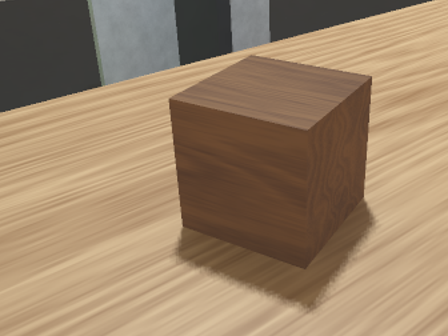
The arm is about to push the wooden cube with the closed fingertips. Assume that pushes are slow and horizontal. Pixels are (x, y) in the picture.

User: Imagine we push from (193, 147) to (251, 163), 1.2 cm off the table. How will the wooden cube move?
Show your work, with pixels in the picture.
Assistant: In the picture, it goes mostly right.
The center of mass is at (275, 152). Projected to the push's height, it's at (276, 185).
The push's line passes above the center of mass.
Pushing right, above the center of mass, turns it clockwise.
Answer: It slides, and turns clockwise by about 10° (seen from above).
